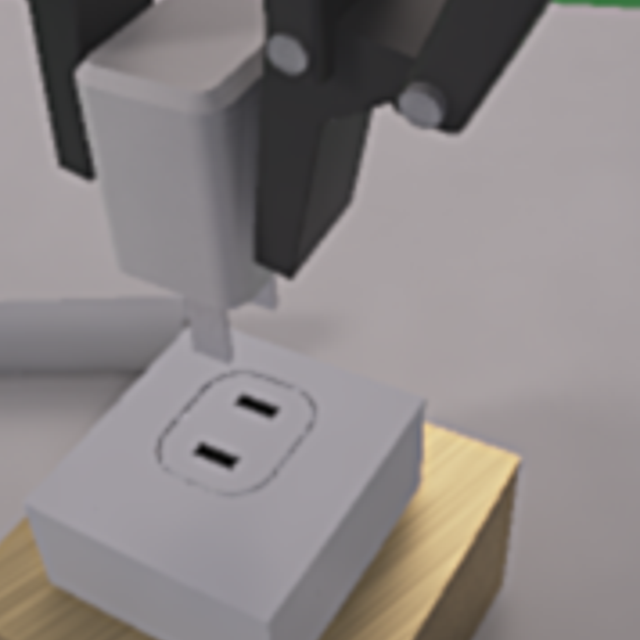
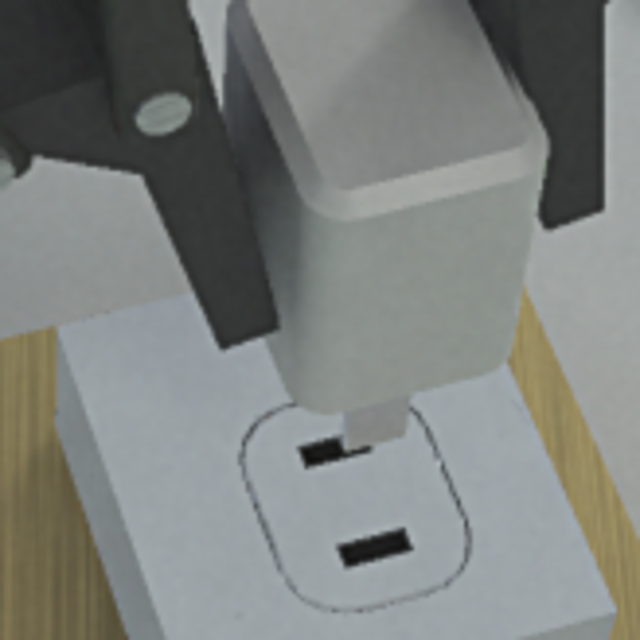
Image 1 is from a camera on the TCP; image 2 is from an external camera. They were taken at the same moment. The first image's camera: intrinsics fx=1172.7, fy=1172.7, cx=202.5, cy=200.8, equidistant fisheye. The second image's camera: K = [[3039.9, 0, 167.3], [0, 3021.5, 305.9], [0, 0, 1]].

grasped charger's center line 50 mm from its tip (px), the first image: (198,42)
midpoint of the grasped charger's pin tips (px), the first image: (237,329)
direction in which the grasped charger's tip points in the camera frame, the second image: [-0.01, 0.57, 0.82]
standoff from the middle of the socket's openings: 24 mm
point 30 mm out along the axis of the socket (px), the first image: (219,293)
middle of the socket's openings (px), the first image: (237,430)
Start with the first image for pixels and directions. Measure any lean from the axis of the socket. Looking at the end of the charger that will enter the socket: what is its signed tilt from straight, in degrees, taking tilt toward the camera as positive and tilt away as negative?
-2°
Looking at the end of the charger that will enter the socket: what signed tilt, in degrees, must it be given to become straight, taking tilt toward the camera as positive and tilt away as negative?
2°
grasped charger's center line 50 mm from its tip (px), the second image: (385,76)
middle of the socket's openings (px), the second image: (354,498)
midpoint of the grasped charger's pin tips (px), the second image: (351,388)
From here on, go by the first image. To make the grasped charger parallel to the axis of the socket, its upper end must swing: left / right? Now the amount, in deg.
right, 1°
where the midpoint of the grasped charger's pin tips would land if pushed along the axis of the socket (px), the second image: (333,504)
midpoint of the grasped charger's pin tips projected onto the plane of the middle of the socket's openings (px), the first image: (249,435)
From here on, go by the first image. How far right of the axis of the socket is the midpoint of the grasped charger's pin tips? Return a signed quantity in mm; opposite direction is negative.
2
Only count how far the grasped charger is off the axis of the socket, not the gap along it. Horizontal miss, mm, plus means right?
2 mm
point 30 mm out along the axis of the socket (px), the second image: (380,349)
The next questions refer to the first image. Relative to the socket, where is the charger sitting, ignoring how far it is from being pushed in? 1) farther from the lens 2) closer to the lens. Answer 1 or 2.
2
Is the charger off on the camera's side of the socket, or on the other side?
the camera's side
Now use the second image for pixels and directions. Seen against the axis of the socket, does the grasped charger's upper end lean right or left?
left
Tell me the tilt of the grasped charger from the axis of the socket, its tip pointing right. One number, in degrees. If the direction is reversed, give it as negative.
2
